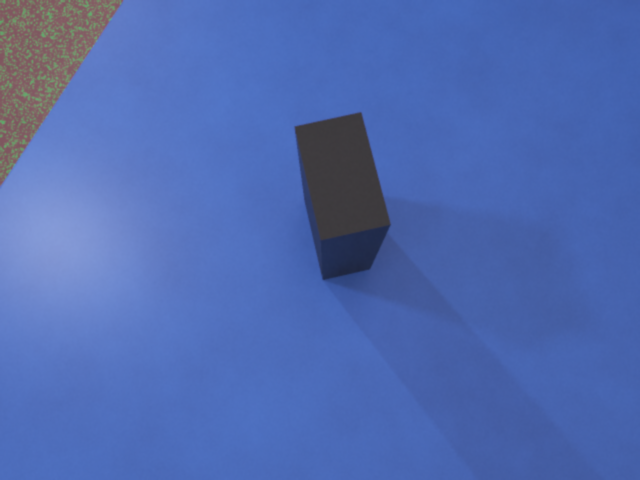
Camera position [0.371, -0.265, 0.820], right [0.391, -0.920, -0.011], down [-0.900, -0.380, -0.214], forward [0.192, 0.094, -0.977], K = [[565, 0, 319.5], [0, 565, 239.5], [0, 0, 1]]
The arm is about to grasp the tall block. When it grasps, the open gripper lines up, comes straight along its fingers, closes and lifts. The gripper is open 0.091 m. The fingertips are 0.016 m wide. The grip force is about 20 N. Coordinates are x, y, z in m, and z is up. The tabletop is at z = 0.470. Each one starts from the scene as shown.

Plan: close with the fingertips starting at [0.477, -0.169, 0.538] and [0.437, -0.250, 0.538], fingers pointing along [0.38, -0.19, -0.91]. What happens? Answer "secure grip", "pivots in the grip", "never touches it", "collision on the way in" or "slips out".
collision on the way in

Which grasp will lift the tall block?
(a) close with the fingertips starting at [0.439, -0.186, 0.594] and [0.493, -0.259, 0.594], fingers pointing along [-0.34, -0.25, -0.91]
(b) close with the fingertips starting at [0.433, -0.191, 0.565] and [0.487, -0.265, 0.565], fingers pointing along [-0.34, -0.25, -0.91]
(b)

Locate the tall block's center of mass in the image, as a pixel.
[338, 210]

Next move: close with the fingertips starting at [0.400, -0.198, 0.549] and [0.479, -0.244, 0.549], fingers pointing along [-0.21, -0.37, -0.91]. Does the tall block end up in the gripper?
Yes

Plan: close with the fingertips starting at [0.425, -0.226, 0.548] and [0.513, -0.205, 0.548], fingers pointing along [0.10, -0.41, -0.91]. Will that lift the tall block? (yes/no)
no

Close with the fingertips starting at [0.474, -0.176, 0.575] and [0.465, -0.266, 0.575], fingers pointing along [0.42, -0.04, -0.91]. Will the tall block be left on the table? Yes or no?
Yes

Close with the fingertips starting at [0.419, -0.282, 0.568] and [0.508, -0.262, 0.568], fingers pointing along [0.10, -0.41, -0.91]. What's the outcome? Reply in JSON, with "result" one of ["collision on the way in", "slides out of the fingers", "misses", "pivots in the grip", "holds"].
{"result": "slides out of the fingers"}

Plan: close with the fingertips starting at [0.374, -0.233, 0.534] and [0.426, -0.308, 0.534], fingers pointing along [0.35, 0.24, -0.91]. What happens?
The fingers miss it, and close on air.
